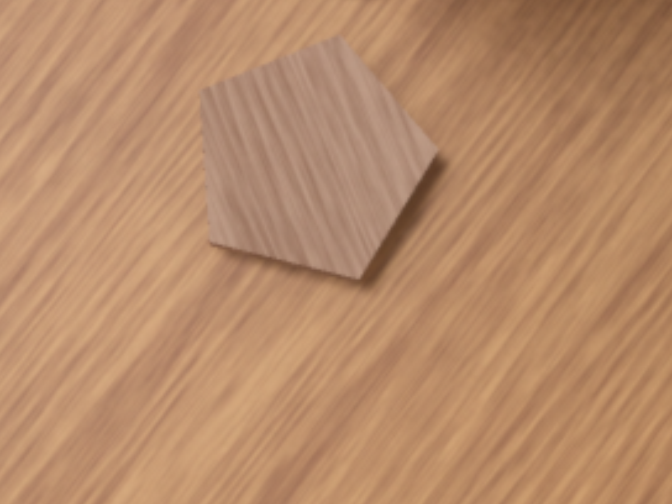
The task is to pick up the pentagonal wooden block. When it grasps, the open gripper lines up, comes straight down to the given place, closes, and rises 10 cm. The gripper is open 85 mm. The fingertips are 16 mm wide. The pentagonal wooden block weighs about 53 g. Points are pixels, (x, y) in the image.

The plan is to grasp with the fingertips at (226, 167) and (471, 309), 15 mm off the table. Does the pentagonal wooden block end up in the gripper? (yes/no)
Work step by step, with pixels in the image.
Way in: a finger hits the pentagonal wooden block at (237, 146).
Answer: no
